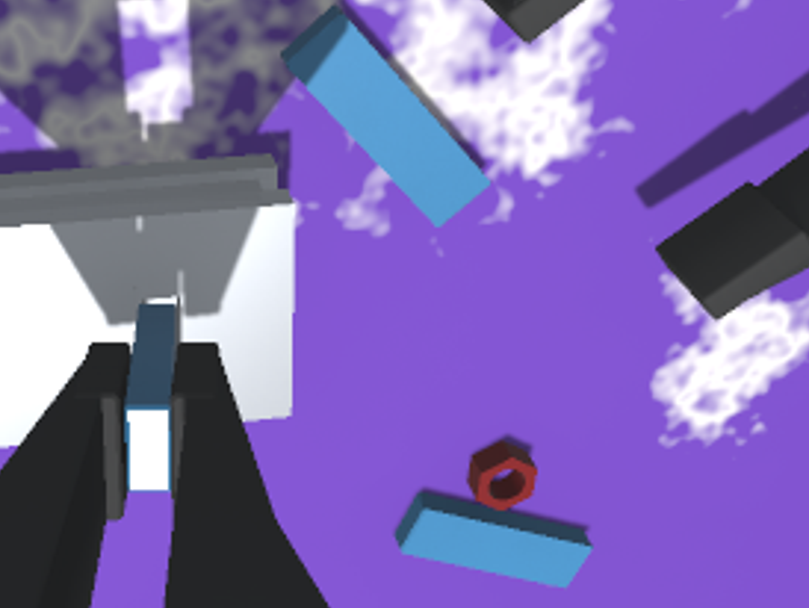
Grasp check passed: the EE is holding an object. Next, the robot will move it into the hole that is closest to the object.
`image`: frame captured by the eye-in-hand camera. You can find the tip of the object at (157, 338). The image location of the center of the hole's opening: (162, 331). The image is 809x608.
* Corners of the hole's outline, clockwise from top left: (141, 300), (180, 296), (183, 361), (145, 365)
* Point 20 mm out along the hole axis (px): (176, 396)
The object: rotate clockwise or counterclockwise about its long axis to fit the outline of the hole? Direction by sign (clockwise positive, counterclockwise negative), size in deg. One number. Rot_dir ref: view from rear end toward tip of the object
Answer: -2
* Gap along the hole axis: 0.3 cm
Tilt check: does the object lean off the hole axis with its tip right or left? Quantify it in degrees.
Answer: Right, 5 deg
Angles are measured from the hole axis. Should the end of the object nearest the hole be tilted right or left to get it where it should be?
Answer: left
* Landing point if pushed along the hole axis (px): (155, 328)
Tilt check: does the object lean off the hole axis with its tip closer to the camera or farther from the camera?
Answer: Farther
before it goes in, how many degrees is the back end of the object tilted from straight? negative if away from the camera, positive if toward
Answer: +13°
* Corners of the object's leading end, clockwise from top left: (142, 306), (172, 306), (173, 370), (143, 371)
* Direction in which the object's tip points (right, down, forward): [-0.04, -0.33, 0.94]
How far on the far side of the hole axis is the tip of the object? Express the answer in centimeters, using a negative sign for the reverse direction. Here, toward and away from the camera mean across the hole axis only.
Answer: -0.1
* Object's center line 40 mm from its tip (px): (150, 434)
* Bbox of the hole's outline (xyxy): [141, 296, 183, 365]
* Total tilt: 14 deg
